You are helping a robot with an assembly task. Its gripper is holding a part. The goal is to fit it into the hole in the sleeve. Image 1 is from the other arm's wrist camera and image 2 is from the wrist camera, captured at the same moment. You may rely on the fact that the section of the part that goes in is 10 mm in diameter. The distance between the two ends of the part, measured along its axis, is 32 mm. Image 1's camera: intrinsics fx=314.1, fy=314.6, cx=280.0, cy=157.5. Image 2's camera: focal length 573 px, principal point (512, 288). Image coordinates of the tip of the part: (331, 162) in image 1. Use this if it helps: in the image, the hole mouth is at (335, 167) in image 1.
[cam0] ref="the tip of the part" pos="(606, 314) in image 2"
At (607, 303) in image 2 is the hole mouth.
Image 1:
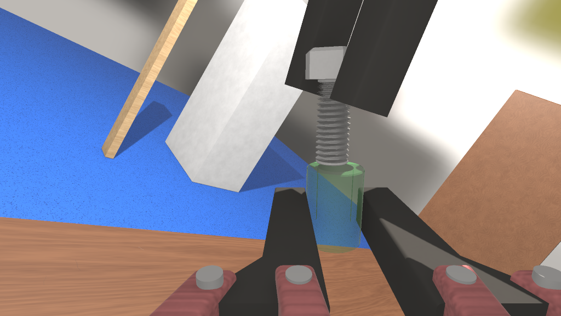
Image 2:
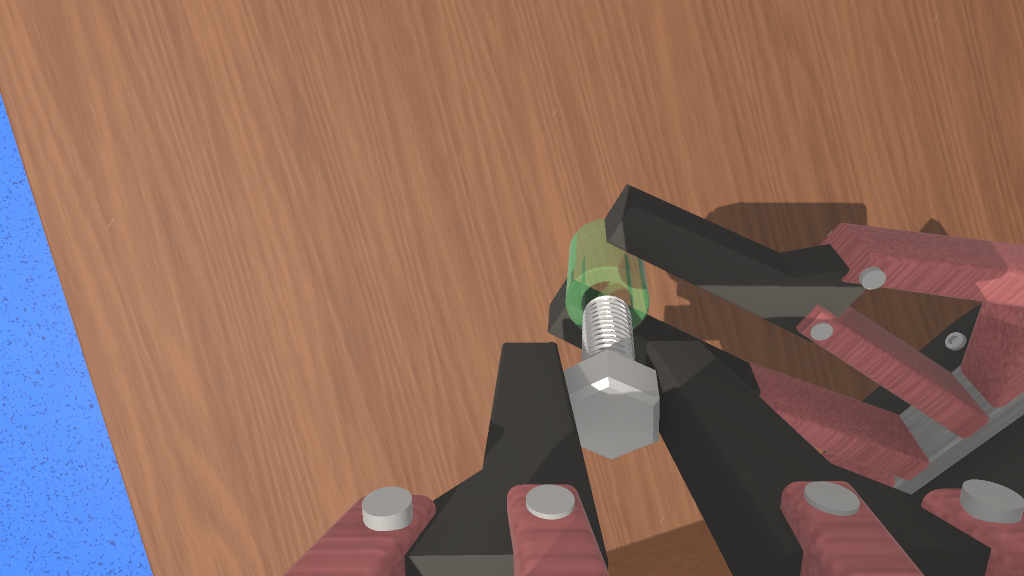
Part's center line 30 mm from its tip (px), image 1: (335, 57)
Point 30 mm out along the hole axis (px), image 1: (339, 64)
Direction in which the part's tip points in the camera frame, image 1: [0.00, 0.97, 0.23]
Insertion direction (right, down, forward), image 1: [0.00, 0.97, 0.24]
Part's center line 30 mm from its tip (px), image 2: (609, 415)
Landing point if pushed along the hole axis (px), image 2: (606, 309)
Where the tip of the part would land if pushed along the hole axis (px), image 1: (331, 167)

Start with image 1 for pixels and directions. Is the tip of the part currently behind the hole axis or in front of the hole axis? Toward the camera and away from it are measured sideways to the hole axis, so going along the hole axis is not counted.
In front

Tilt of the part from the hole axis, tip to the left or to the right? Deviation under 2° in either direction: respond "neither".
neither
